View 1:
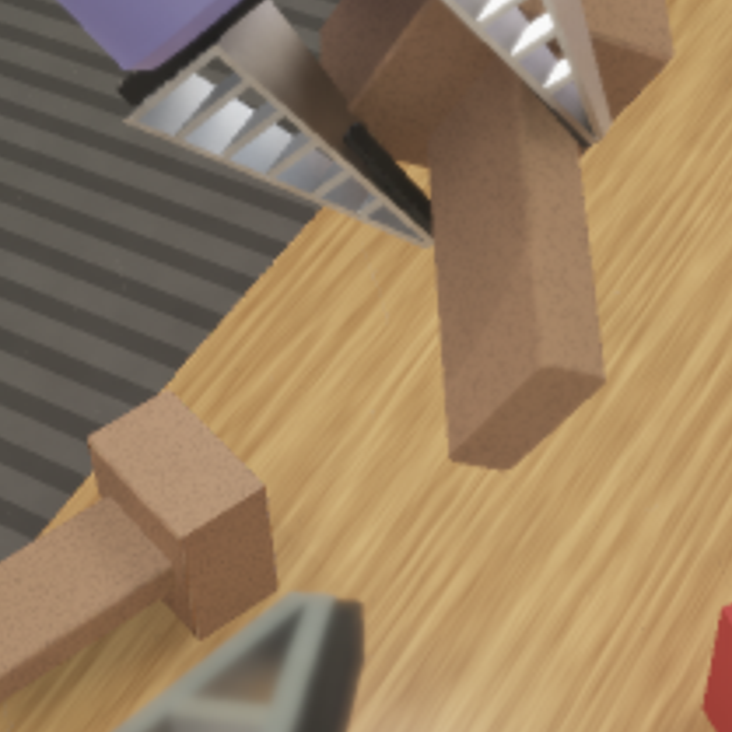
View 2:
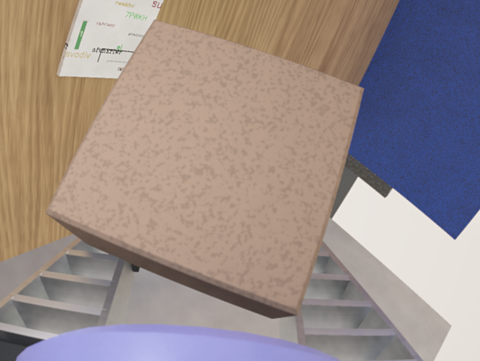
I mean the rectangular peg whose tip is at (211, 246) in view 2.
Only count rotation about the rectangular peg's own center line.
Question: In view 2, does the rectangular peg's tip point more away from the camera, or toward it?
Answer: away
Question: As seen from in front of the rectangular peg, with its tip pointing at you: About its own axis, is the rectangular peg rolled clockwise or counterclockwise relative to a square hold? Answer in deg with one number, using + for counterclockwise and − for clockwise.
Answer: 16
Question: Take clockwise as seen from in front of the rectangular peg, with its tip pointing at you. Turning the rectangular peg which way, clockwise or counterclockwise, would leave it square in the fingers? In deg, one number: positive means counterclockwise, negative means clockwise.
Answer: -16
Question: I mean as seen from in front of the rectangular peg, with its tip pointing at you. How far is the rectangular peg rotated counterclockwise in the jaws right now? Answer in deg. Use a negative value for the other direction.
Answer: 16
